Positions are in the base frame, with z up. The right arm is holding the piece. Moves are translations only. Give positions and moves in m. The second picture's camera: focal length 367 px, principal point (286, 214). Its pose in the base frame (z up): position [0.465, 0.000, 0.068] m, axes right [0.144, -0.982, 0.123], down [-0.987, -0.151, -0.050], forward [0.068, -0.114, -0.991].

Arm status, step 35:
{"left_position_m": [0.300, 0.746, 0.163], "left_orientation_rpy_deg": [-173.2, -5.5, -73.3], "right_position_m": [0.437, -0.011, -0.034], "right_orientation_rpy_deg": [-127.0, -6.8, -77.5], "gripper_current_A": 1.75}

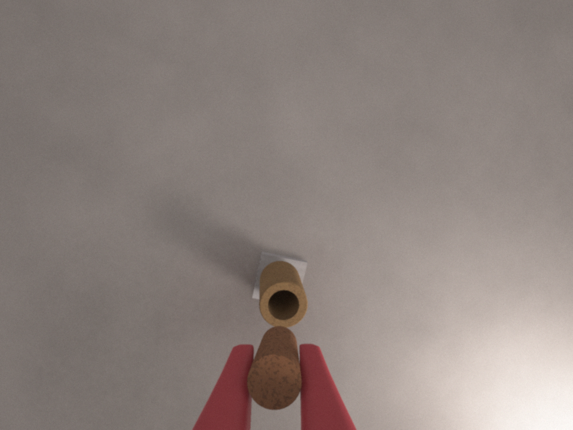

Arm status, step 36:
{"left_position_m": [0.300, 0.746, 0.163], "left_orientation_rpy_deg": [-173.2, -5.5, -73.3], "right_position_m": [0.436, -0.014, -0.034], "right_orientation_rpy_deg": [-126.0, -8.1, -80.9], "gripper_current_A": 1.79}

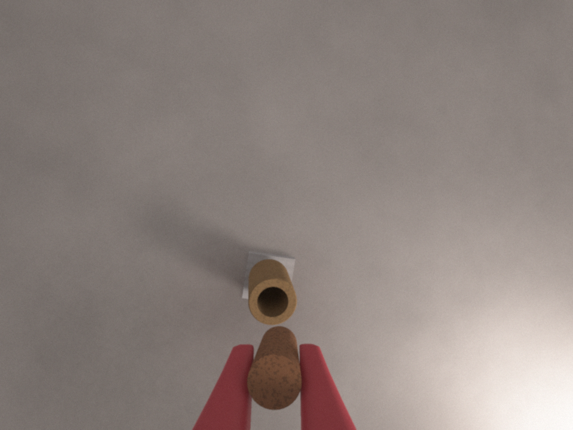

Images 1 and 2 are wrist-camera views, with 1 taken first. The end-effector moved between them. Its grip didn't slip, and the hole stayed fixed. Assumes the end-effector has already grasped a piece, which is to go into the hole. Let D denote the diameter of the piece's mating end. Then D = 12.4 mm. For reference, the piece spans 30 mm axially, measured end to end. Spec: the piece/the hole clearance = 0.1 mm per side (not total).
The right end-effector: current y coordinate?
-0.014 m
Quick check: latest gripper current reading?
1.79 A
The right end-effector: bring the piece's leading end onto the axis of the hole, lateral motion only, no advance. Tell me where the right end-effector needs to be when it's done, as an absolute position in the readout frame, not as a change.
[0.439, -0.013, -0.033]
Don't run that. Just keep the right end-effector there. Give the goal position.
[0.436, -0.014, -0.034]
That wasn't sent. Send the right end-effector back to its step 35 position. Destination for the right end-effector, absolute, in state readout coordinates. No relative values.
[0.437, -0.011, -0.034]
